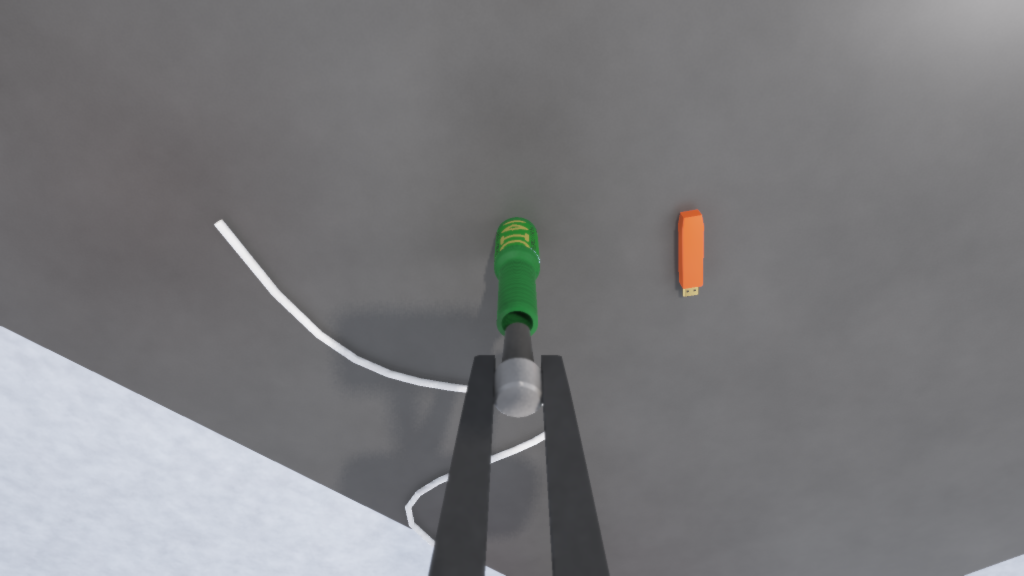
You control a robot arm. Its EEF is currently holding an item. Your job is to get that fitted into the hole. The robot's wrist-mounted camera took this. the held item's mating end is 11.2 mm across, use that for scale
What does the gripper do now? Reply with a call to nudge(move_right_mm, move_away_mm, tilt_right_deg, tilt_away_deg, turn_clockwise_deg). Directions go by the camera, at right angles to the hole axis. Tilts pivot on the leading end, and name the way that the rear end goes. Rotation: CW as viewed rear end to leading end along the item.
nudge(-0.1, 0.0, 0, 0, 0)
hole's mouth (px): (517, 323)
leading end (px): (517, 332)
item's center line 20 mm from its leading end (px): (517, 369)
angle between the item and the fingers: 0°
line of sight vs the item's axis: 38°
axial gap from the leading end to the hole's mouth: 5.4 mm
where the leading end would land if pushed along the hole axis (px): (517, 323)
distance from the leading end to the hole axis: 0.1 mm
